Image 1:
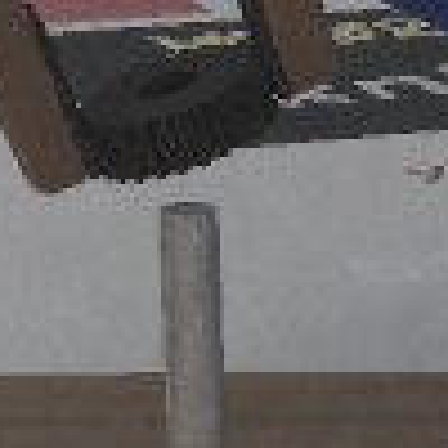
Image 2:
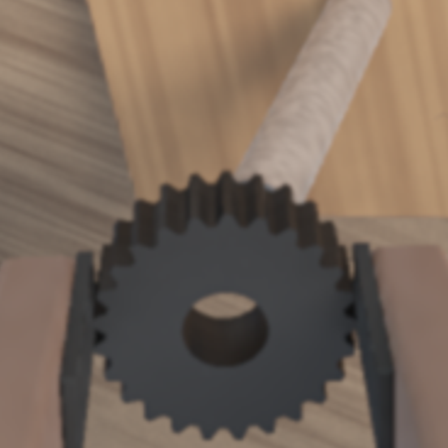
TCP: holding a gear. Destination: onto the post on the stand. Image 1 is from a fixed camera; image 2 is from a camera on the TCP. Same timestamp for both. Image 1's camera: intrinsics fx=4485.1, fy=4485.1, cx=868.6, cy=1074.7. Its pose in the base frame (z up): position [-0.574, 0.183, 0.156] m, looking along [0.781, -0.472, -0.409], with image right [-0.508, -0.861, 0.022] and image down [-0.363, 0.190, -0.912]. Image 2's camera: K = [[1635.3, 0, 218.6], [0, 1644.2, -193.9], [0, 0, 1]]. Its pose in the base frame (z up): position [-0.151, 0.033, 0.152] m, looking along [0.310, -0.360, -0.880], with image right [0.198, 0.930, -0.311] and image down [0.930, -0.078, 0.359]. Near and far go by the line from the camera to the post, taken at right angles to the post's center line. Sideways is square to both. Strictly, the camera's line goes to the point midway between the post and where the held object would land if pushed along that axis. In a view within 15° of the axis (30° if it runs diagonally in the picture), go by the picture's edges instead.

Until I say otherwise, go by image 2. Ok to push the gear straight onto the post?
No. Swing the gear's back end 16.4° left and 10.2° farther from the camera, pivoting on its leading end. Move the gear 3 mm closer to the camera. Then guide it straight on.
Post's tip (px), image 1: (187, 208)
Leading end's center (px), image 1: (187, 139)
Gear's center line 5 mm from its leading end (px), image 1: (173, 101)
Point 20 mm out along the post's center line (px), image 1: (181, 43)
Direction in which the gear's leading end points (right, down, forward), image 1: [0.27, 0.80, 0.53]
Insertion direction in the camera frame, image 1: [-0.02, 0.91, 0.41]
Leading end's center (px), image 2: (224, 282)
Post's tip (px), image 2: (257, 212)
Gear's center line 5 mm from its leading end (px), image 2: (225, 315)
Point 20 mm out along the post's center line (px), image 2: (189, 347)
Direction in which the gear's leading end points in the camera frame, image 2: [-0.02, -0.33, 0.95]
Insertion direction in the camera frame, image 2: [0.31, -0.36, 0.88]
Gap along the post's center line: 8 mm
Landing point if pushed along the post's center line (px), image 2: (249, 231)
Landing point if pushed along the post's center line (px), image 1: (190, 203)
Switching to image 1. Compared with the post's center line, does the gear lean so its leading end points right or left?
Right
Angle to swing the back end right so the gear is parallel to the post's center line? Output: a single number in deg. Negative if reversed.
18.0
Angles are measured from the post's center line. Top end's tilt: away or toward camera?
toward
